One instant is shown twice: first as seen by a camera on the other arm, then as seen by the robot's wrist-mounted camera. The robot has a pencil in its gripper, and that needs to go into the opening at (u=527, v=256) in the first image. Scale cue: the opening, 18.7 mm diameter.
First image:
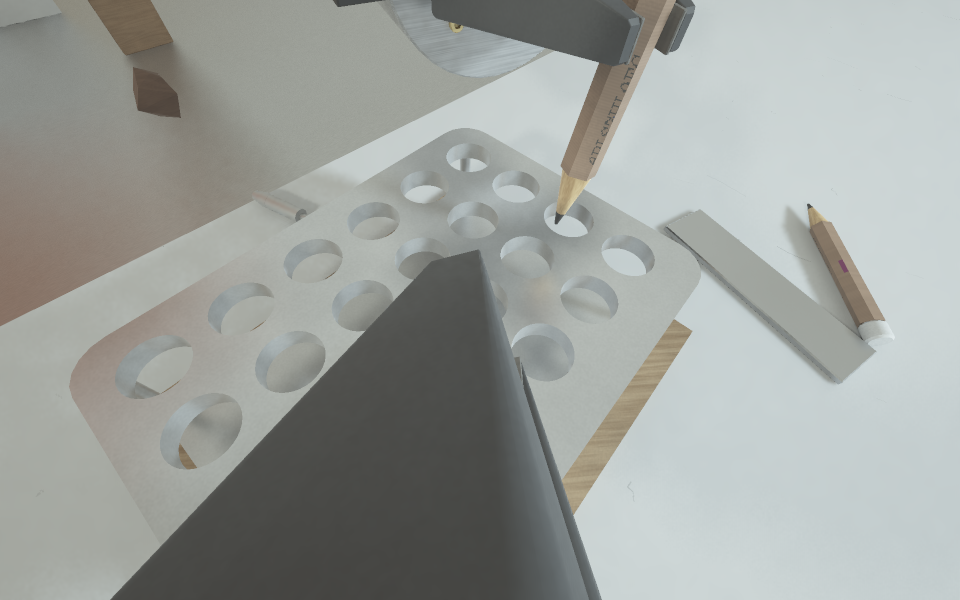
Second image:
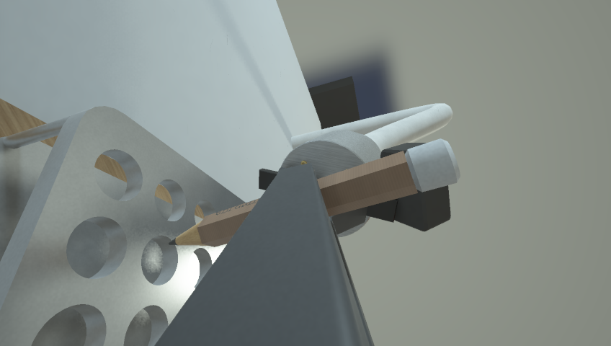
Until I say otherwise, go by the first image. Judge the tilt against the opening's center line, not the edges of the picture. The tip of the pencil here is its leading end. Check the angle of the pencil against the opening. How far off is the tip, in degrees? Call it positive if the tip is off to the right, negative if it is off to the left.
-6°

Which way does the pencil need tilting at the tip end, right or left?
Right

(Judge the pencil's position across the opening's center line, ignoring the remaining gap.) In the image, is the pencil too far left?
No

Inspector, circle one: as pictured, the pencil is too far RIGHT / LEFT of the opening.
Right

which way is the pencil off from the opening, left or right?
right

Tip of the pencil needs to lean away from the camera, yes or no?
Yes

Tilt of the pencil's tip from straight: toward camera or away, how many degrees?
Toward, 11°

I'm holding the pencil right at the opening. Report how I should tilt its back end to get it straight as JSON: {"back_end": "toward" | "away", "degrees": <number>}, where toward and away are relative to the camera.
{"back_end": "toward", "degrees": 11}

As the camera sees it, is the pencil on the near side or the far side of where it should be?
the far side

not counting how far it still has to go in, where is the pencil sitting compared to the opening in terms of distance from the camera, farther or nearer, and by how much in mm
farther, 7.0 mm

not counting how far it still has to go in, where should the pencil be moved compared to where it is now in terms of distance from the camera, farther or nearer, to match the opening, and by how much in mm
nearer, 7.0 mm
